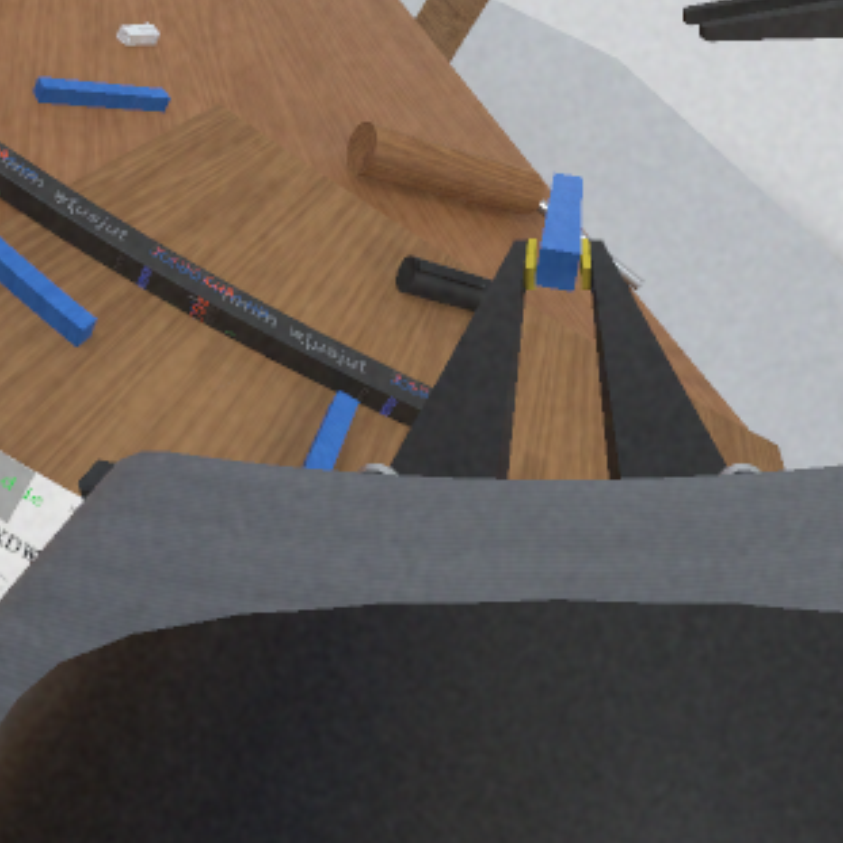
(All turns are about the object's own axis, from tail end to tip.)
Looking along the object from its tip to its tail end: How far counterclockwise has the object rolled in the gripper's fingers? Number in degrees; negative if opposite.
9.7
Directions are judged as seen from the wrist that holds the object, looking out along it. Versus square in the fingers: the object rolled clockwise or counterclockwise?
clockwise
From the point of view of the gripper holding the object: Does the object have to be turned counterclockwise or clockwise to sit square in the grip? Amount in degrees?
9.7 degrees counterclockwise
